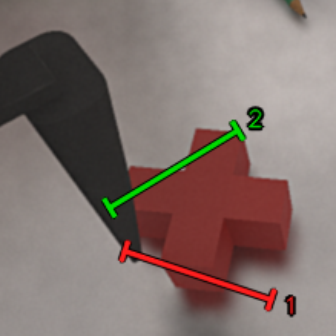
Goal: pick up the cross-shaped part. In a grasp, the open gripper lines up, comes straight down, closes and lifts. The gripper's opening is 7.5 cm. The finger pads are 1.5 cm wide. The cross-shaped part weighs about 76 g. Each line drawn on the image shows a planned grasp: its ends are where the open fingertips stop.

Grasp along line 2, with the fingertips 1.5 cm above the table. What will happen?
It slips out as the fingers close.
